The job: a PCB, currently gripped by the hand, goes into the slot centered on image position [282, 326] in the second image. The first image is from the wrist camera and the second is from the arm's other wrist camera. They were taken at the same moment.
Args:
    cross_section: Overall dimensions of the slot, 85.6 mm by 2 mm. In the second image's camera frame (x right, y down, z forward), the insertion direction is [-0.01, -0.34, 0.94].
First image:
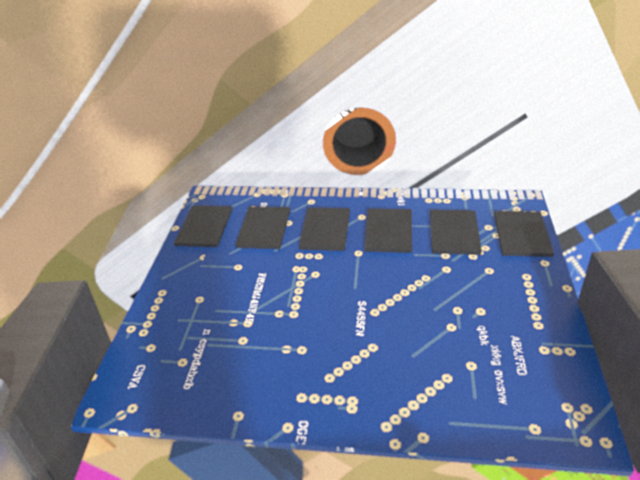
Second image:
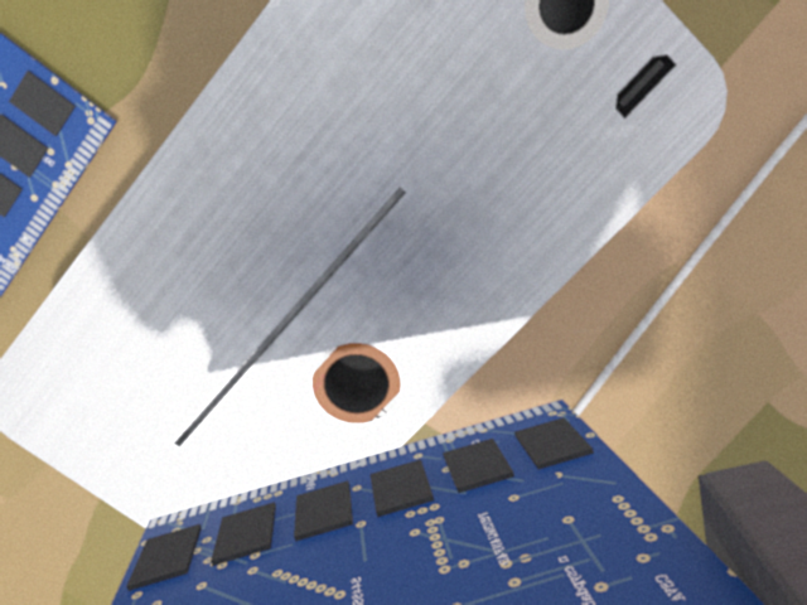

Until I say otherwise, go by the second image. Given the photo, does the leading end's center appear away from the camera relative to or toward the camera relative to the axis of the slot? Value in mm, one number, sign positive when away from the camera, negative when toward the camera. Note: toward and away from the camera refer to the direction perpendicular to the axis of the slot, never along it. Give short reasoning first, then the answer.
The second image: leading end at (360, 461), slot at (282, 326)
The first image: leading end at (359, 189), slot at (401, 195)
Let g be the gap along the axis, d the offset away from the second image's camera, and s the offset to the right in the second image
s ≈ 23.3 mm
In the second image it looks 18.6 mm out along the axis: 0.39 g + 0.91 d - 0.17 s = 18.6
In the first image it looks -4.0 mm out along the axis: 0.53 g - 0.63 d - 0.58 s = -4.0
Solving: g = 31.4 mm, d = 11.3 mm
Final answer: 11.3
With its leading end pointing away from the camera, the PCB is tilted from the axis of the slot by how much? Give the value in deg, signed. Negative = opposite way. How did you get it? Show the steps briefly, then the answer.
Leading end at (360, 461)
30 mm back along its center line: (372, 545)
If it were straight, that would be at (351, 564)
The difference has a component of 21.6 px toward the camera
At about 5.25 px/mm, that's 21.6 / 5.25 = 4.1 mm
Its back end leans asin(4.1 / 30) = 8° that way, so its leading end points away from the camera
Final answer: 8
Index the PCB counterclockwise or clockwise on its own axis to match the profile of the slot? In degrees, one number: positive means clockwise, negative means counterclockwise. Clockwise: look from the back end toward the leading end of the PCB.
-34
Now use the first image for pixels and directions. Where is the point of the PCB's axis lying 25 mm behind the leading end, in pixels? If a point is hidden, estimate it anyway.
(352, 257)
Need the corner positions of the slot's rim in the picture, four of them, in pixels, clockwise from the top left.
(298, 258), (520, 115), (523, 120), (301, 261)
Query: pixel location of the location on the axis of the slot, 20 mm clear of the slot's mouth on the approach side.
(410, 230)
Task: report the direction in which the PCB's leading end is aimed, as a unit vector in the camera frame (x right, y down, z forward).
[0.12, -0.65, 0.75]
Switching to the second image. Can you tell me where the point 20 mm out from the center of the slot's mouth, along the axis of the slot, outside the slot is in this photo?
(266, 360)
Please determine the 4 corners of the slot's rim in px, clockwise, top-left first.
(394, 191), (401, 198), (183, 443), (176, 439)
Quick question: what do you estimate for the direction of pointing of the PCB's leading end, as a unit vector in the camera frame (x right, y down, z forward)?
[-0.12, -0.23, 0.97]
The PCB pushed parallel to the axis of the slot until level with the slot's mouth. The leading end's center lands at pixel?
(367, 390)
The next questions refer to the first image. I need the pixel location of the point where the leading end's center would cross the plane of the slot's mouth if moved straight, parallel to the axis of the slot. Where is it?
(352, 135)
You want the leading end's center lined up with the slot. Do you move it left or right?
right
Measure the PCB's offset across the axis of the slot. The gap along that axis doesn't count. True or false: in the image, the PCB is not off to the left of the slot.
False
